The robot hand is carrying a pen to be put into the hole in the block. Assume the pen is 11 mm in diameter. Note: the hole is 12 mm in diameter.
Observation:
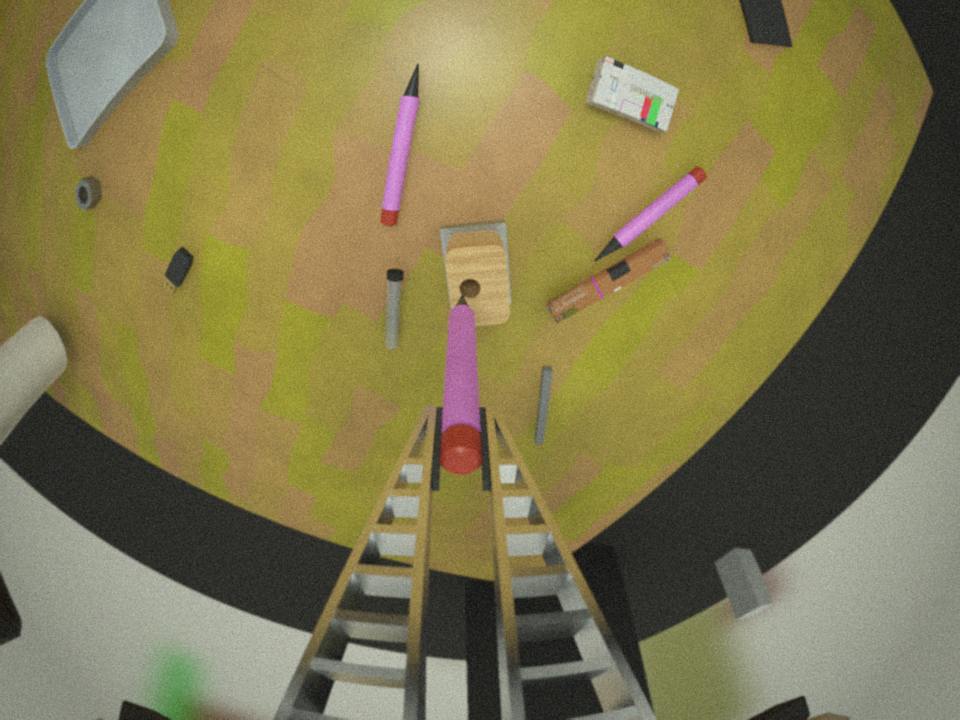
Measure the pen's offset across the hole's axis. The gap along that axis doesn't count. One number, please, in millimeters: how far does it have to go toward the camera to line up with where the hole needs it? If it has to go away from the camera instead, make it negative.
-10 mm

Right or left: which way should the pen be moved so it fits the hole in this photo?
right
